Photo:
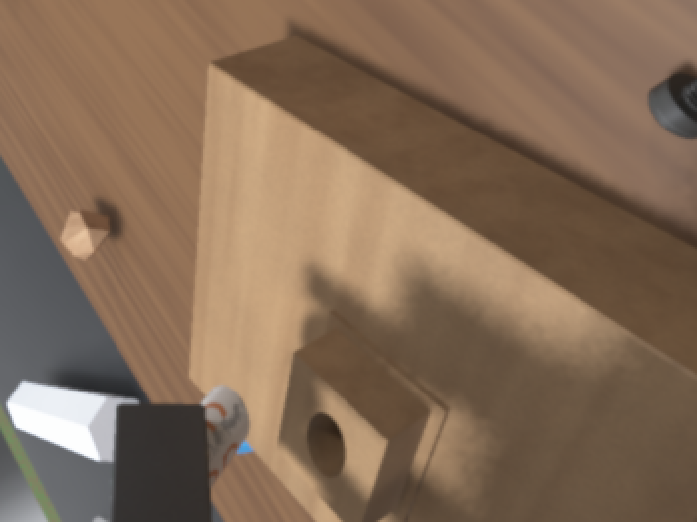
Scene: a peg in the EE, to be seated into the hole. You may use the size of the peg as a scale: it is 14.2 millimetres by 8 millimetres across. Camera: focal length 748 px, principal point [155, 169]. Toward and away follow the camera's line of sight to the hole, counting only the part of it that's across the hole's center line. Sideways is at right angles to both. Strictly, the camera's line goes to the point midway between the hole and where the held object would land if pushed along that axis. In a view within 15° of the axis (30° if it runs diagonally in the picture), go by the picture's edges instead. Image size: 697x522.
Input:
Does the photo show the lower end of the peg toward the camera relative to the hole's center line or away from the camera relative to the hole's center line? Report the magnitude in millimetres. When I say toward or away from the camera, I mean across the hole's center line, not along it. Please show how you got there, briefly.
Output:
Tip at [228, 415], hole at [325, 445]
Gap along the axis ≈ 11.2 mm
Pushed straight in, it lands at [280, 385]
Its miss has a component of 6.4 px away from the camera
Scale that way ≈ 2.94 px/mm
Offset = 6.4 / 2.94 = 2.2 mm
So: 2.2 mm away
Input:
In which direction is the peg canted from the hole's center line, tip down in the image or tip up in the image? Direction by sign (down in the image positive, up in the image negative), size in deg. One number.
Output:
-19
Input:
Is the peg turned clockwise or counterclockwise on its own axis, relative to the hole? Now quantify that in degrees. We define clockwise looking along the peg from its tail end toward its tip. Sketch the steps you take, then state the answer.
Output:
Across its tip, its midline runs from [207, 404] to [249, 427]
Matched to the hole, that would run from [207, 403] to [249, 428]
So it's rolled about 2° counterclockwise
So: 2° counterclockwise
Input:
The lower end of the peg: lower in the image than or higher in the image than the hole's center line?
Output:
Higher
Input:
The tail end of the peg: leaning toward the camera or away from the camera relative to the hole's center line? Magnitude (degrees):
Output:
8° toward
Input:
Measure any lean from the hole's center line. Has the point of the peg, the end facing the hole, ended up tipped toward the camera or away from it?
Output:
Away from it
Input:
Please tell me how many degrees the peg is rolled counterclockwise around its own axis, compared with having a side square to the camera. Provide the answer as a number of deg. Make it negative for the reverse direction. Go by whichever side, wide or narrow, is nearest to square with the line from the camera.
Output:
20
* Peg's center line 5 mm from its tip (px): [211, 437]
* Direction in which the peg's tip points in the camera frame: [0.59, -0.47, 0.66]
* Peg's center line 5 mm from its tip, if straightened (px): [203, 430]
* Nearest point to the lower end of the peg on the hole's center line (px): [273, 480]
